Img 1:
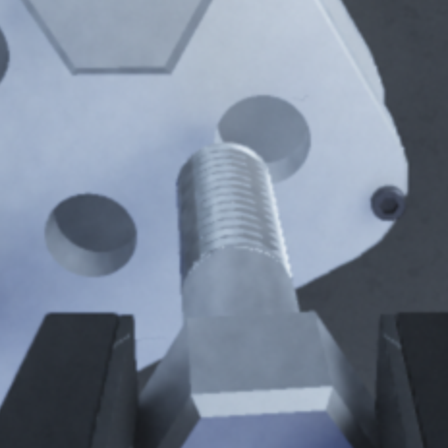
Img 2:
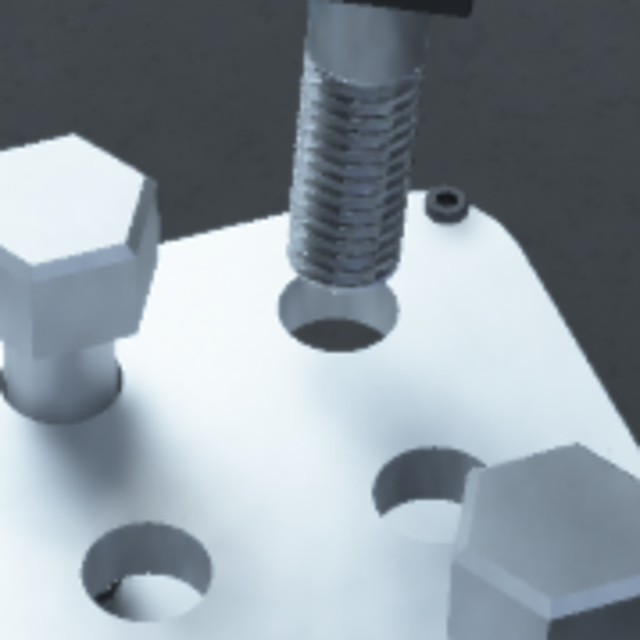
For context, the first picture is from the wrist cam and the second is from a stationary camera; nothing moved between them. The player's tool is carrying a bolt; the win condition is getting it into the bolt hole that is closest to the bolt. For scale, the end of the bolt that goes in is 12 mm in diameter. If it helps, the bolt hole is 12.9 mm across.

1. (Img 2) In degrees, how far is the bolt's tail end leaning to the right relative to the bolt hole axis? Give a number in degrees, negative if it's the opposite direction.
3

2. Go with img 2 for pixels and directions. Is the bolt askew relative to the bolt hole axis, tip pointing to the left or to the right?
Left

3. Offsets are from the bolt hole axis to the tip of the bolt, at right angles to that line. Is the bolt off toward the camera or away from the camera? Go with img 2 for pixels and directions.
toward the camera

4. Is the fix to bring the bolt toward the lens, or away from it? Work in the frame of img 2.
Away from the lens, 5 mm.

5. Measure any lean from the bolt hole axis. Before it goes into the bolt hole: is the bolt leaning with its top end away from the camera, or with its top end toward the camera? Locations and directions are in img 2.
away
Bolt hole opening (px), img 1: [262, 140]
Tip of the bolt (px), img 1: [223, 184]
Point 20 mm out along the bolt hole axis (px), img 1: [263, 202]
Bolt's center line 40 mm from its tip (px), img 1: [248, 374]
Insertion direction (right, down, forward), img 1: [0.00, -0.38, 0.92]
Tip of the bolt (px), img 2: [342, 258]
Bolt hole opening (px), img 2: [338, 308]
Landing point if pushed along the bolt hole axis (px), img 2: [339, 343]
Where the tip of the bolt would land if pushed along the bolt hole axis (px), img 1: [225, 148]

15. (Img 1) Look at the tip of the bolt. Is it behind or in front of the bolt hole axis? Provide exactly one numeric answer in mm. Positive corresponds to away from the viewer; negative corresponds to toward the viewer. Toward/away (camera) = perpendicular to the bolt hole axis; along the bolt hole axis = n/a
1

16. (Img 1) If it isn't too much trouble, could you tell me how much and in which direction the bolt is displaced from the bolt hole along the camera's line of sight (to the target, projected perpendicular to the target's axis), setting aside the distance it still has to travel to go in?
1 mm away from the camera

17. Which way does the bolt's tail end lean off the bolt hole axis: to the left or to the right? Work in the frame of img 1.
Right

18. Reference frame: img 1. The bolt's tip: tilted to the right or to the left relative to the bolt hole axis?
Left
